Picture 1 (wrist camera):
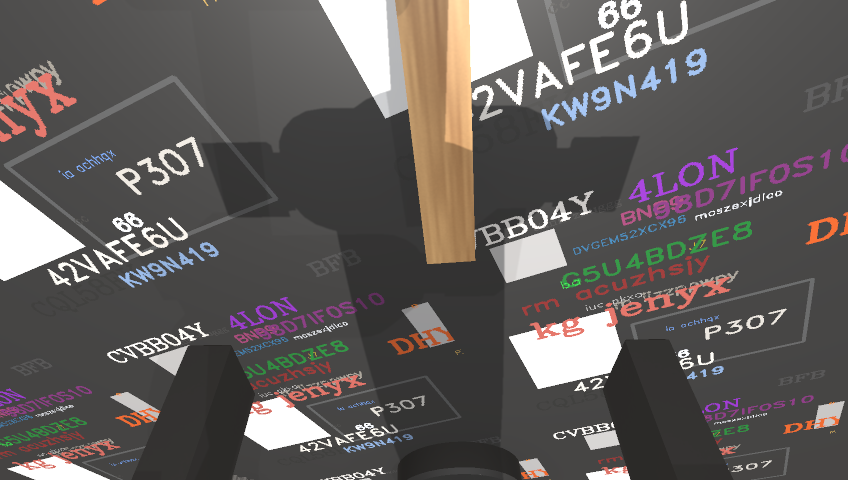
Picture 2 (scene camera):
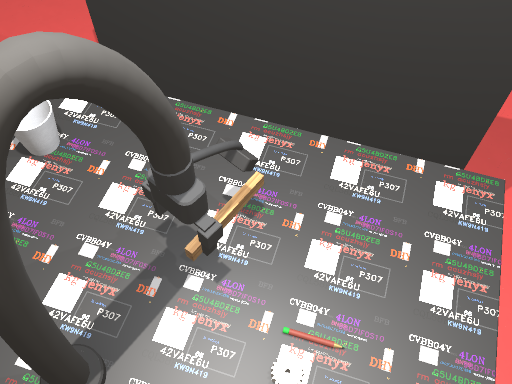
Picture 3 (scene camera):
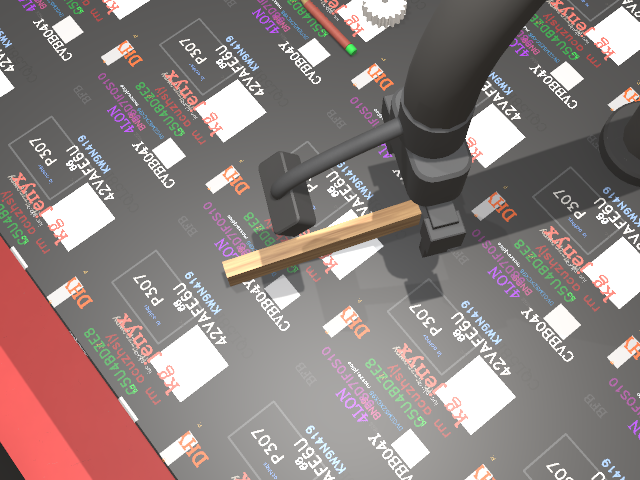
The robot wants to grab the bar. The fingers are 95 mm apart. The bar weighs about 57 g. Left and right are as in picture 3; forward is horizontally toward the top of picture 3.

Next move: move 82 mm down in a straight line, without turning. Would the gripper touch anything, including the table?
Yes.
